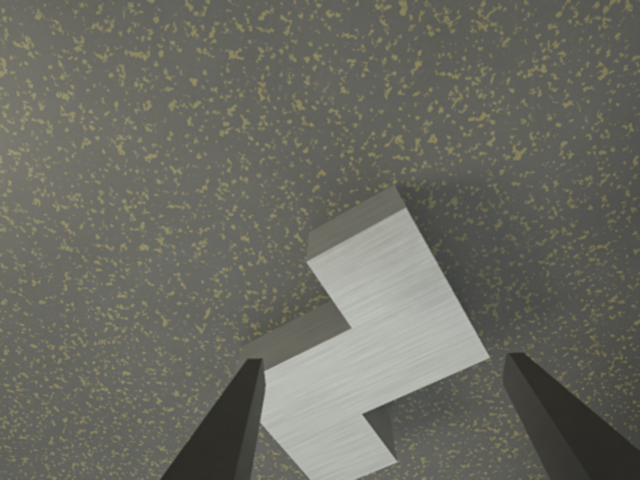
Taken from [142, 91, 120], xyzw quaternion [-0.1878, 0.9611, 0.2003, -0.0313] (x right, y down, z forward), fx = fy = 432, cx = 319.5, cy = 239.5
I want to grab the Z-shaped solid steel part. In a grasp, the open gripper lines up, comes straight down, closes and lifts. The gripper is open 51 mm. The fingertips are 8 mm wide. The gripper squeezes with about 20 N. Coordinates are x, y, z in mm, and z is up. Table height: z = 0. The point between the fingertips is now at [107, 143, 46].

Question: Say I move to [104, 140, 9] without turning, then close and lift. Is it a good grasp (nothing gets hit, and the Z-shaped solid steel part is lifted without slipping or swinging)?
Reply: No
